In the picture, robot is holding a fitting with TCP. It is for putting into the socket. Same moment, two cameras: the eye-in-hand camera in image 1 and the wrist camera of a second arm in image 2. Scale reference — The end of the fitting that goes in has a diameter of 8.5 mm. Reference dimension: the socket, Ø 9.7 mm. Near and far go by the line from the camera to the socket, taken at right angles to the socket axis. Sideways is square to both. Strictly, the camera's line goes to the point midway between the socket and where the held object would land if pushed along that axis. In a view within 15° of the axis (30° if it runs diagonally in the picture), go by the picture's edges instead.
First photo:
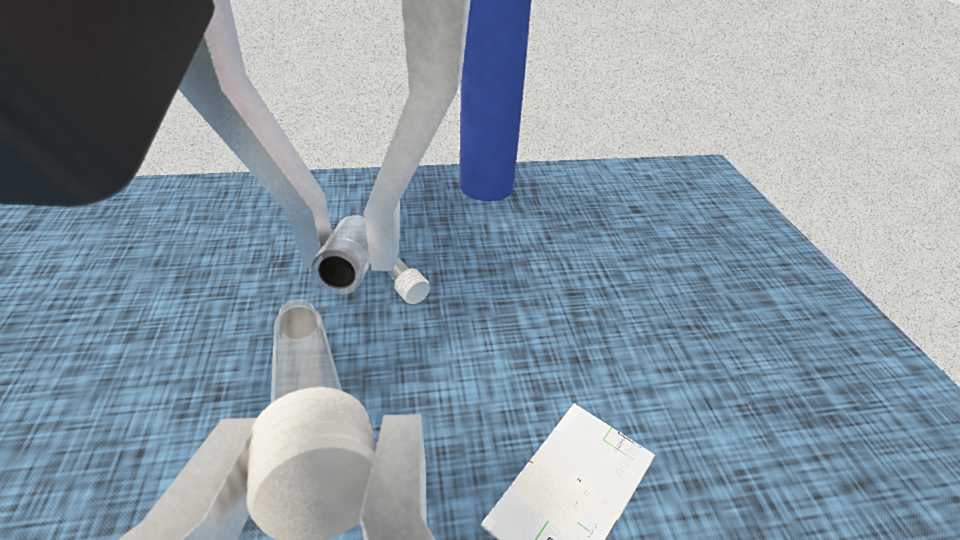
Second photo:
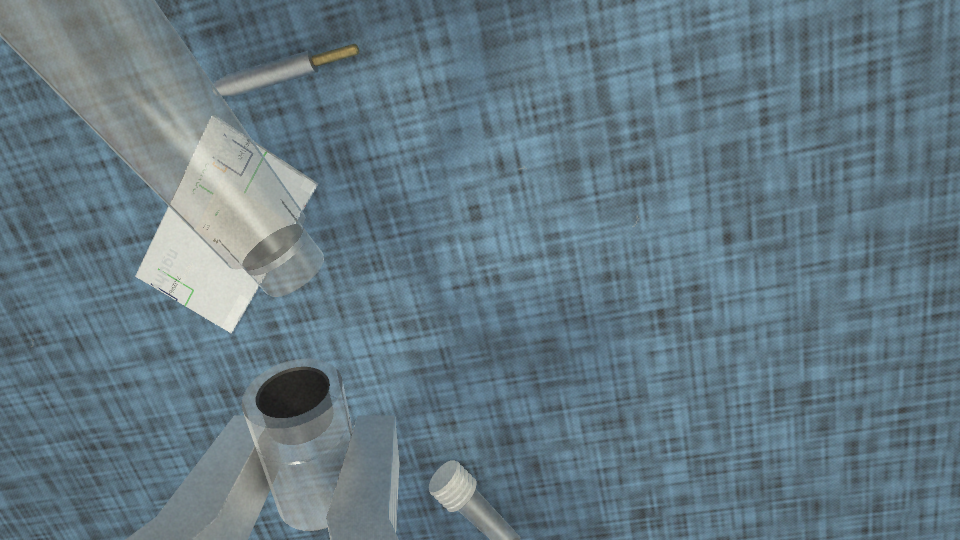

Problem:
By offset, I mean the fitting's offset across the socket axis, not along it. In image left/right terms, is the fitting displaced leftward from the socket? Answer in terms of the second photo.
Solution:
No
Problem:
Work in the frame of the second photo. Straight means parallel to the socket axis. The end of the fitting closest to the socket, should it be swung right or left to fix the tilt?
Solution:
It should be swung left.
